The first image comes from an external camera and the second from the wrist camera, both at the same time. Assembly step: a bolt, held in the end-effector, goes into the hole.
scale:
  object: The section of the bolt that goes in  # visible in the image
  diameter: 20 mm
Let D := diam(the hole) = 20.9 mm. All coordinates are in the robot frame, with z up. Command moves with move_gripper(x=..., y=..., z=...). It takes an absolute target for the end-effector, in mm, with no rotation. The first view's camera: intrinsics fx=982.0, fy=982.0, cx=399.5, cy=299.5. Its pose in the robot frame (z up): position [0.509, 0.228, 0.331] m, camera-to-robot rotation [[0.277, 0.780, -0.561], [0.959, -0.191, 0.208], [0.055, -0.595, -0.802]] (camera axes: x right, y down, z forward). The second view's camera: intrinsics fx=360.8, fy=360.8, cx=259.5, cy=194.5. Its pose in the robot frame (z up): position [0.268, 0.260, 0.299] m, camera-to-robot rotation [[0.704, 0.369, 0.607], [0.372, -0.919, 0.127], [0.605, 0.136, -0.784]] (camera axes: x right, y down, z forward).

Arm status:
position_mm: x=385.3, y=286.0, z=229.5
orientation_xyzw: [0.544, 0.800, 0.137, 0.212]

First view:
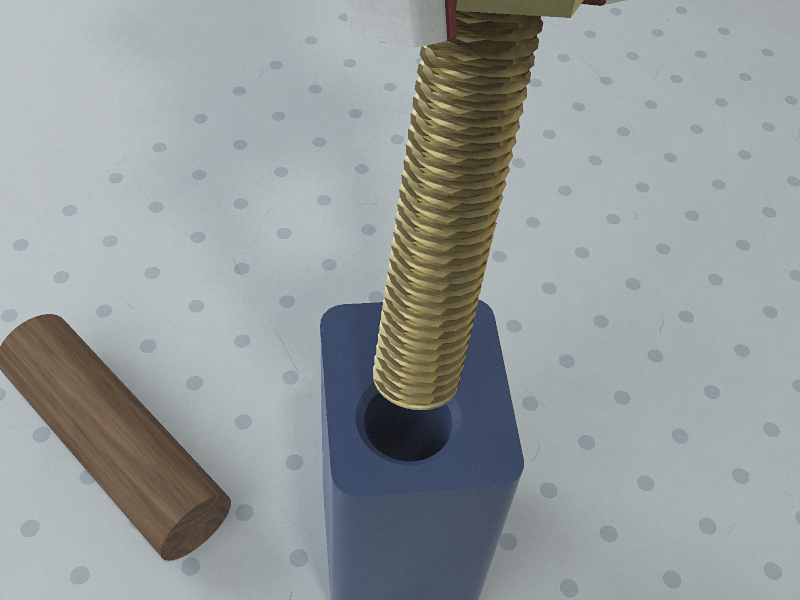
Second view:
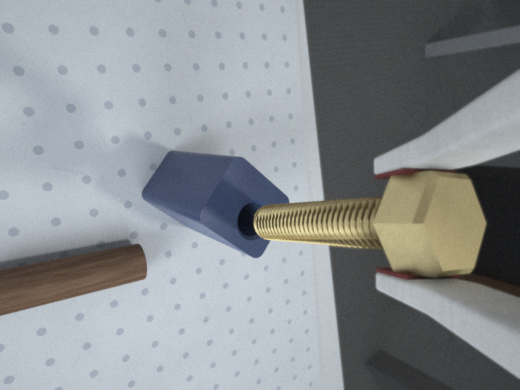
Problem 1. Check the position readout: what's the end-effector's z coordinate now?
229.5 mm
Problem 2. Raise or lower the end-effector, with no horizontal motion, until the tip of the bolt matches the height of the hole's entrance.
move_gripper(x=385.3, y=286.0, z=215.6)
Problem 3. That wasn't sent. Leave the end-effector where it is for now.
move_gripper(x=385.3, y=286.0, z=229.5)
